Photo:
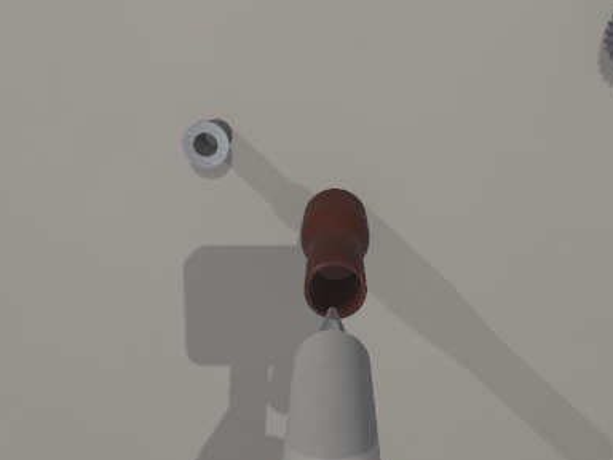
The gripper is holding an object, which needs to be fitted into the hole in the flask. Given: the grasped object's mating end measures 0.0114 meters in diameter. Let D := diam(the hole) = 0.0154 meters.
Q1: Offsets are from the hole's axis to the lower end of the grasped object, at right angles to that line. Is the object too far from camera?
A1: Yes
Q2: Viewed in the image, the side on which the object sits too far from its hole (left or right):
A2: Left
